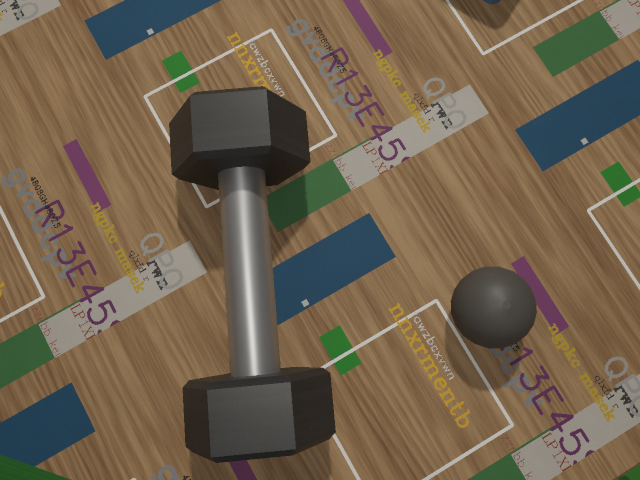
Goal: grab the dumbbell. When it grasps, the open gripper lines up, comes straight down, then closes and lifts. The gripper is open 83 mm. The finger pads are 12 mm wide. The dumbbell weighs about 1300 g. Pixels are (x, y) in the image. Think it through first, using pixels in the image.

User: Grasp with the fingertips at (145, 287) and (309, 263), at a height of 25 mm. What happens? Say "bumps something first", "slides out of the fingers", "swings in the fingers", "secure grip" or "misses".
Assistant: Way in: clear.
The fingers overlap it by 17 mm from their tips.
Width at the pads: 24 mm
Once gripped, the pads press on it head-on.
Weight: about 1300 g
Center of mass: (248, 270), 1 mm horizontally from the middle of where it's gripped
The pads can hold that.
Answer: secure grip
